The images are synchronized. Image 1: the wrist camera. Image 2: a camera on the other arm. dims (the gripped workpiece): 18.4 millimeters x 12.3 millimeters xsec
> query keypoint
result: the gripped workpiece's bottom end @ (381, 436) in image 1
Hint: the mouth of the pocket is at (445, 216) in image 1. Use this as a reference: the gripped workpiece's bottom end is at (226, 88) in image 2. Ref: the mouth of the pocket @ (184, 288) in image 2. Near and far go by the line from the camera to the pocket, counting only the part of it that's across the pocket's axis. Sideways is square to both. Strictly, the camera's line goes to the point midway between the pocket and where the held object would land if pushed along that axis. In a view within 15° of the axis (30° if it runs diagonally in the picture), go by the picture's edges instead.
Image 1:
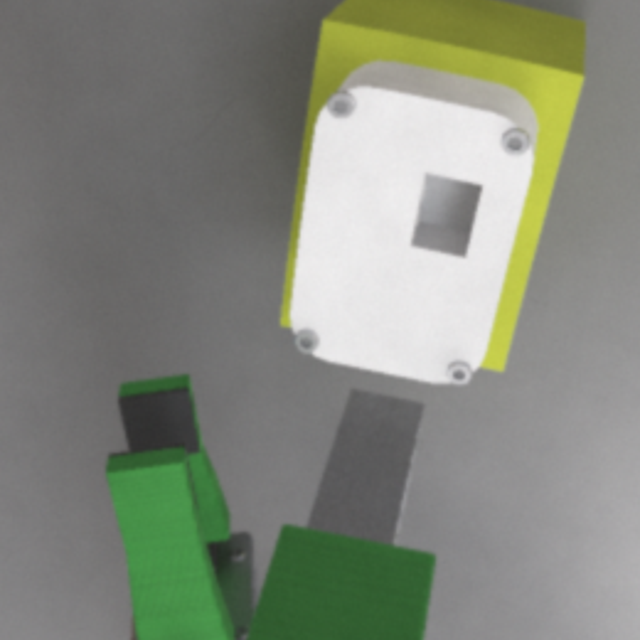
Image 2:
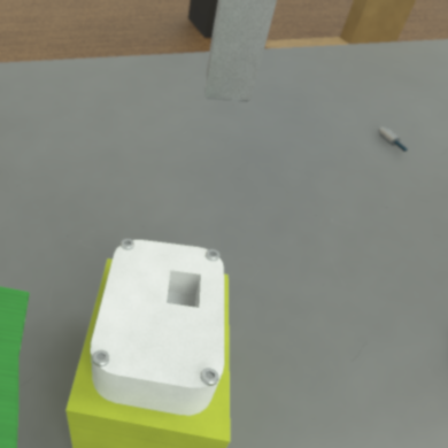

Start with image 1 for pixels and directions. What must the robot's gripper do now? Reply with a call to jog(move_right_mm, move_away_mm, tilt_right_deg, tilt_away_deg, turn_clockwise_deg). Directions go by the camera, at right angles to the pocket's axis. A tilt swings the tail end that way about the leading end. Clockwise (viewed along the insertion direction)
jog(-0.1, -0.8, 0, 0, 0)
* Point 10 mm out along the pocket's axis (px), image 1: (440, 233)
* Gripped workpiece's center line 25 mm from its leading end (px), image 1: (355, 535)
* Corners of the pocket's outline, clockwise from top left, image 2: (170, 270), (201, 274), (199, 308), (166, 303)
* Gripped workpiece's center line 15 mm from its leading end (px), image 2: (238, 30)
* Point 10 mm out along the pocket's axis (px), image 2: (187, 273)
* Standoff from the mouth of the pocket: 0.0897 m
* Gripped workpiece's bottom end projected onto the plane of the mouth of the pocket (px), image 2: (184, 289)
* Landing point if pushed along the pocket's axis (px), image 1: (445, 218)
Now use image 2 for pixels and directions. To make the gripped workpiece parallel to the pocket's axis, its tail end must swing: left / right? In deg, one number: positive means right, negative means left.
0
